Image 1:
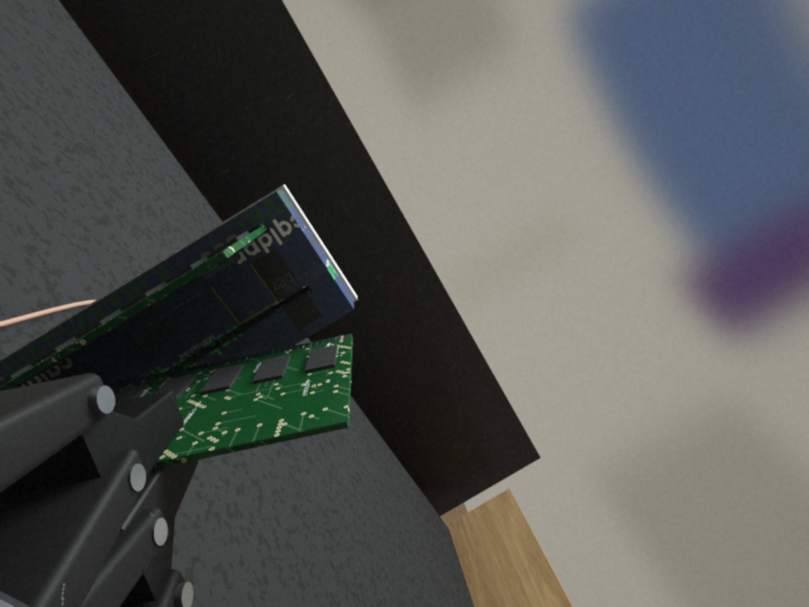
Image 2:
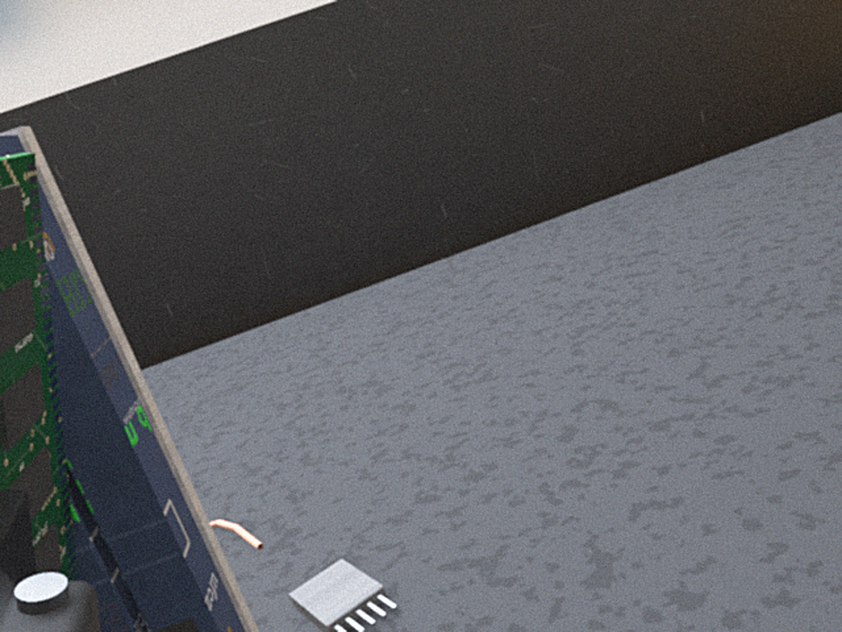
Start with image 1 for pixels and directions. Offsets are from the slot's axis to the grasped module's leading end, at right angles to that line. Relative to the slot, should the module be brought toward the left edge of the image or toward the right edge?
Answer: It should be brought toward the left edge.

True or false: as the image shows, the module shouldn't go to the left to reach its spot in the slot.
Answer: False

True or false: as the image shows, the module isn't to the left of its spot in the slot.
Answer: True

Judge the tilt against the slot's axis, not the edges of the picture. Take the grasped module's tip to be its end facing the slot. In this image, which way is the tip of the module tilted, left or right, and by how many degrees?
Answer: Right, 2.0 degrees

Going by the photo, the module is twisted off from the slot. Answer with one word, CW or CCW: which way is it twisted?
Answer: CW

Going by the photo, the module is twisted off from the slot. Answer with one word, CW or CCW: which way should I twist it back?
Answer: CCW

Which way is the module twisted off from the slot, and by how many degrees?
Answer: Clockwise, 19.8°
